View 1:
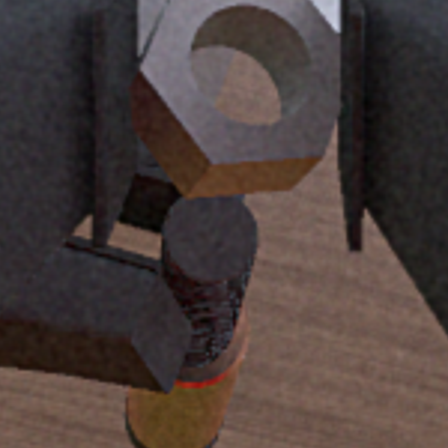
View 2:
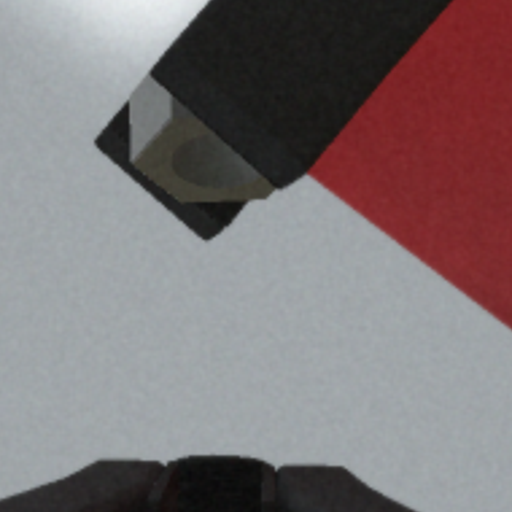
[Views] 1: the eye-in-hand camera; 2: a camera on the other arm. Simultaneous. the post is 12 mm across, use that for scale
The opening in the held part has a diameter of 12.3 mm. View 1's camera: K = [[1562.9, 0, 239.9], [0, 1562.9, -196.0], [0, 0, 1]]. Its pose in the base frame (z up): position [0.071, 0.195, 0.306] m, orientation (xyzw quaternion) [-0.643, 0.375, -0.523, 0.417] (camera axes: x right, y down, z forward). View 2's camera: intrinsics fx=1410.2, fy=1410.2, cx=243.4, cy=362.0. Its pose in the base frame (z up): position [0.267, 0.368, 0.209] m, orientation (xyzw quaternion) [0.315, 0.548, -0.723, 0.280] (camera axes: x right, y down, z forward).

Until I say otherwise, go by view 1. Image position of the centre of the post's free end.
(211,234)
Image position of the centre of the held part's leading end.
(222,102)
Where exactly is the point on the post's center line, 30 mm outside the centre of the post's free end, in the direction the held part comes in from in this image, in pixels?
(229,144)
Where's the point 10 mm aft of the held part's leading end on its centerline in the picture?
(251,64)
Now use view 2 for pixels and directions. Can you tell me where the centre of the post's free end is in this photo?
(221,462)
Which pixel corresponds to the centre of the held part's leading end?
(221,161)
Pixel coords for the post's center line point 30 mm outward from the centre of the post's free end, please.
(230,218)
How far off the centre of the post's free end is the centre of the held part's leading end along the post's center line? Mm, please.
36.7 mm
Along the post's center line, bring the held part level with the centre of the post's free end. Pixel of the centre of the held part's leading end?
(210,459)
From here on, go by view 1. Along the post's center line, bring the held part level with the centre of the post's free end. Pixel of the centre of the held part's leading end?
(201,219)
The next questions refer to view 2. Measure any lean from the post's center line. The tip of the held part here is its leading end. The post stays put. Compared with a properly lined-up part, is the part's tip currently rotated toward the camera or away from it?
The tip is rotated 11° toward the camera.
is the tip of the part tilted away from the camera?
no
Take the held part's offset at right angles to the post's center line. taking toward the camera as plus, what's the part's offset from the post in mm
+1.7 mm
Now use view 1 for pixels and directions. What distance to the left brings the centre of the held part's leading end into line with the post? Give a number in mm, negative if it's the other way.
-1.5
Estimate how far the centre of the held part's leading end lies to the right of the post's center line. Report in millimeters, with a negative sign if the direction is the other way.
-1.5
